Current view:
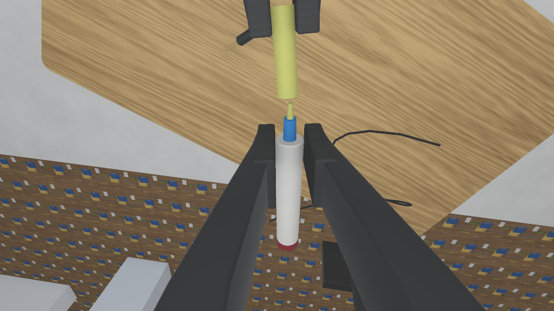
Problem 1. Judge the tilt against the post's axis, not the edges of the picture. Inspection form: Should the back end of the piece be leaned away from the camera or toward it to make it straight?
The back end should be leaned 4.8° toward the camera.
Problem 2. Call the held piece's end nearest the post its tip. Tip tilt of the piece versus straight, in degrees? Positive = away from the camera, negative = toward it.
-4.8°
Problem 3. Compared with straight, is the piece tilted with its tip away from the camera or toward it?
It's tilted with its tip toward the camera.
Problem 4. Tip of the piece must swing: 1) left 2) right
1
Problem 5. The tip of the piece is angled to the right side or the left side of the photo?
It is angled to the right side.
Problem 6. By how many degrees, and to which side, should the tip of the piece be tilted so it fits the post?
4.5° to the left
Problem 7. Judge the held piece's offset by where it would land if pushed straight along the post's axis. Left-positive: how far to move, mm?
-1 mm
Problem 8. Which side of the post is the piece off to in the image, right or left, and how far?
Left, 1 mm
